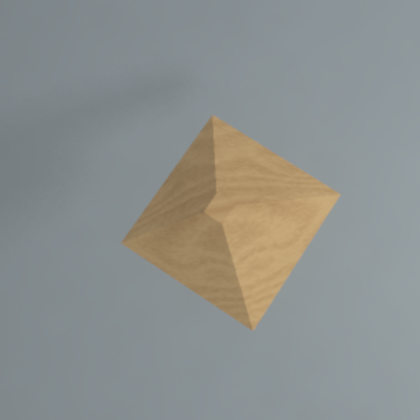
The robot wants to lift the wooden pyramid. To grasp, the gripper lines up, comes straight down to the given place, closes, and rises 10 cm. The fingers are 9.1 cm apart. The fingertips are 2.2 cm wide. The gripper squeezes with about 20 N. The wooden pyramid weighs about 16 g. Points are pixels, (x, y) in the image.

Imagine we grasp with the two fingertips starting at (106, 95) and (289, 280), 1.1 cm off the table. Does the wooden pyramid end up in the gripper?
No
